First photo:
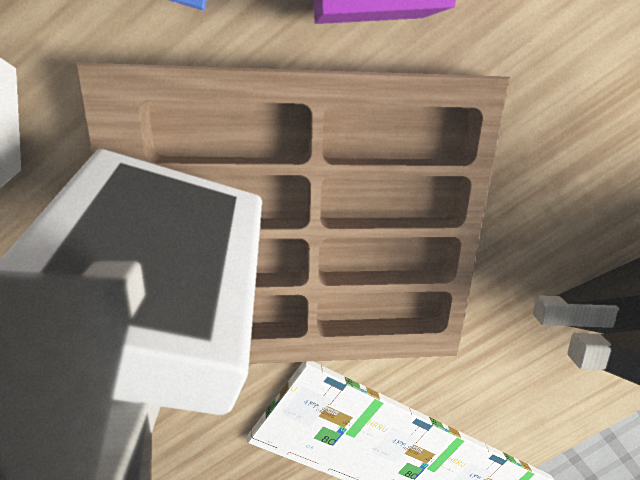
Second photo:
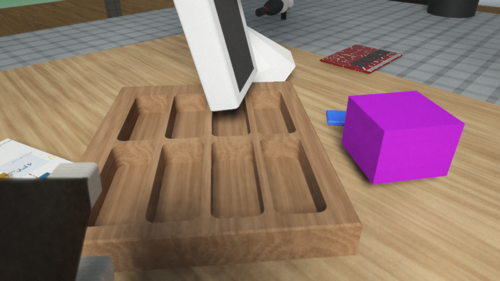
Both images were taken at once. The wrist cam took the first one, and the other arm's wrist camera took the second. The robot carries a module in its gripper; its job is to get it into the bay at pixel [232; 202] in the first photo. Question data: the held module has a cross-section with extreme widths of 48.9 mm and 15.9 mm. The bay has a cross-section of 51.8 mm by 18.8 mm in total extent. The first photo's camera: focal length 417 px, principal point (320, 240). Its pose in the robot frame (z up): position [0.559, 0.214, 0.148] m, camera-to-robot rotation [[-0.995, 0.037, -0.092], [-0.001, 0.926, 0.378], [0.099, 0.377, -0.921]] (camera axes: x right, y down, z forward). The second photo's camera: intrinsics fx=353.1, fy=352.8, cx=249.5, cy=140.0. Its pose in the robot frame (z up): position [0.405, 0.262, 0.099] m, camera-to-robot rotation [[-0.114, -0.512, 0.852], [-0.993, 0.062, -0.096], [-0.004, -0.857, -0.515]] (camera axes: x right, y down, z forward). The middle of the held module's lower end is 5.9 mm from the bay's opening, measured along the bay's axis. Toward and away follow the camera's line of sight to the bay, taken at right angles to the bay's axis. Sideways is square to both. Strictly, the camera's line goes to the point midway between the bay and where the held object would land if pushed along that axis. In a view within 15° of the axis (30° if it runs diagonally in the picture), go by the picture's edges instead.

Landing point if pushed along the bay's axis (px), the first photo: (182, 189)

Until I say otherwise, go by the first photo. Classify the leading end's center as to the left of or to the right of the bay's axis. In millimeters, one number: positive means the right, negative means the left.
-15.4
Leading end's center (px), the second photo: (236, 90)

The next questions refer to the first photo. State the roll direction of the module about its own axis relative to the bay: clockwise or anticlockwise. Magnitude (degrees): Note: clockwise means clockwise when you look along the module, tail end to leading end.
Clockwise, 19°

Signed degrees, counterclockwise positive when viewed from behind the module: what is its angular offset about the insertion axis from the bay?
-19
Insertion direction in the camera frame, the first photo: [-0.10, -0.38, 0.92]
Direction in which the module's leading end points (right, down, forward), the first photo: [-0.07, -0.58, 0.81]

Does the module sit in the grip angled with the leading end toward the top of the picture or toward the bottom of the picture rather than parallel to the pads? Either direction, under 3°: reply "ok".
Up
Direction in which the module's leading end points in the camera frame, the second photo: [0.24, 0.83, 0.50]
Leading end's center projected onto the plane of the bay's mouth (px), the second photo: (236, 99)
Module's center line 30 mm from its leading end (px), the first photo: (154, 254)
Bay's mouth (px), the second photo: (229, 111)

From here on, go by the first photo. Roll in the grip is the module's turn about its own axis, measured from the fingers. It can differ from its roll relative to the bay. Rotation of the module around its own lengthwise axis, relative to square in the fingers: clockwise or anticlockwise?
Clockwise
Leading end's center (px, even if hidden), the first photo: (179, 194)

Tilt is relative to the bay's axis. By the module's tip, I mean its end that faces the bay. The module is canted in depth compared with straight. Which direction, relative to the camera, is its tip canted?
Toward the camera

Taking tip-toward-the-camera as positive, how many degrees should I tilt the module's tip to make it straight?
-12 degrees
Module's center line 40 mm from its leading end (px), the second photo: (215, 18)
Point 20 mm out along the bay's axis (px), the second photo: (228, 76)
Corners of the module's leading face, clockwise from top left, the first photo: (98, 148), (260, 197), (247, 233), (93, 191)
